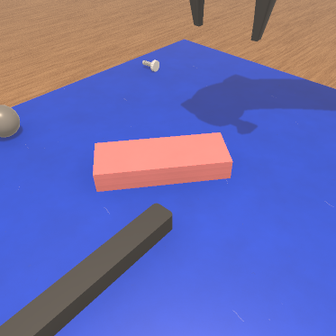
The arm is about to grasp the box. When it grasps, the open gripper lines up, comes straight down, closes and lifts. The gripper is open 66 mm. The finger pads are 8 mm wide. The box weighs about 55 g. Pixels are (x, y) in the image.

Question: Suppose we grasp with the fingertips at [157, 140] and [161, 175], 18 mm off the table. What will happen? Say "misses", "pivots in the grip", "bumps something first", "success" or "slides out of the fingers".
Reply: success
